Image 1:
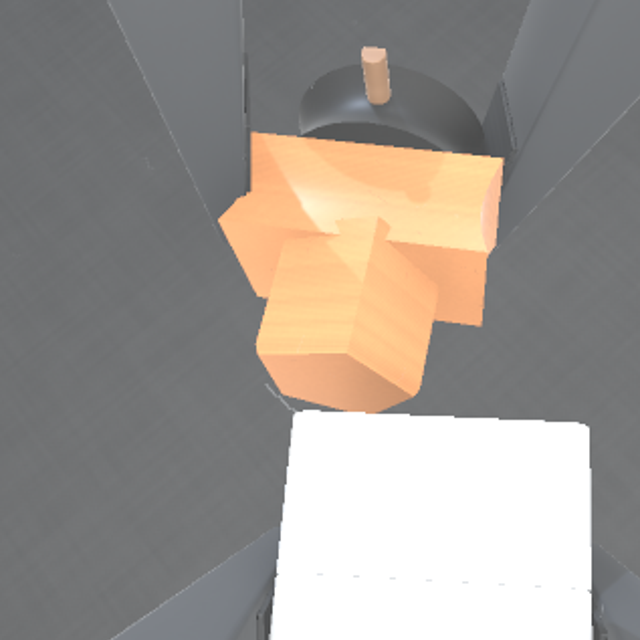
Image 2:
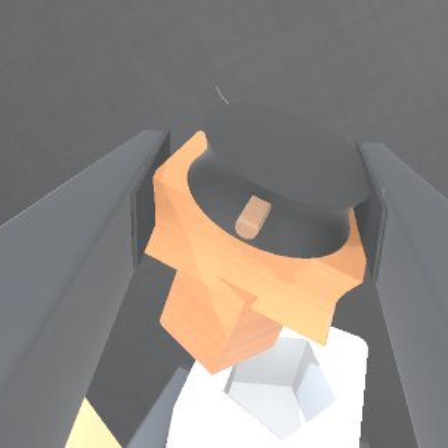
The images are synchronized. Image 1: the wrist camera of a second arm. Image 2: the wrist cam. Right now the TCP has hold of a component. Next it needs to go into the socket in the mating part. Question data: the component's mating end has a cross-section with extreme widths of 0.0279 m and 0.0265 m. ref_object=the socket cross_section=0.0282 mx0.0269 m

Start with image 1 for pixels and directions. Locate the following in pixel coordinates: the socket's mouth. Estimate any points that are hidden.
(438,456)
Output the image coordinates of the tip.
(333,385)
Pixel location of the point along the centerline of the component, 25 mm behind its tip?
(363,259)
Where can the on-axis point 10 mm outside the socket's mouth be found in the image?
(441,400)
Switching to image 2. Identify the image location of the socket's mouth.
(280,375)
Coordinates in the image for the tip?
(217,321)
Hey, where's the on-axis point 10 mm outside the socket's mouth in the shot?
(289,348)
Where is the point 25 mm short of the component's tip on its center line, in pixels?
(248,247)
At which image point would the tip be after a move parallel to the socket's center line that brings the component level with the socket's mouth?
(210,353)
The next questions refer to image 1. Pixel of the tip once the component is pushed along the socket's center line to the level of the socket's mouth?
(328,448)
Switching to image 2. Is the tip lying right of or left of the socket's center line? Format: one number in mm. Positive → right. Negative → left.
-18.5
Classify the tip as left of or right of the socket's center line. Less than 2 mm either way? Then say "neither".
Left
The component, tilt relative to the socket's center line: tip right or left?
Left
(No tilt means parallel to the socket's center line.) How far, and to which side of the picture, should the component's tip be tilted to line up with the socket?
7° to the right
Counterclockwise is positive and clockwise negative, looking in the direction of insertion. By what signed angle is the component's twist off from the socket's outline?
-2°
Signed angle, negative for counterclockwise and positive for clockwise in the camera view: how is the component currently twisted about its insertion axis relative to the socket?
2°
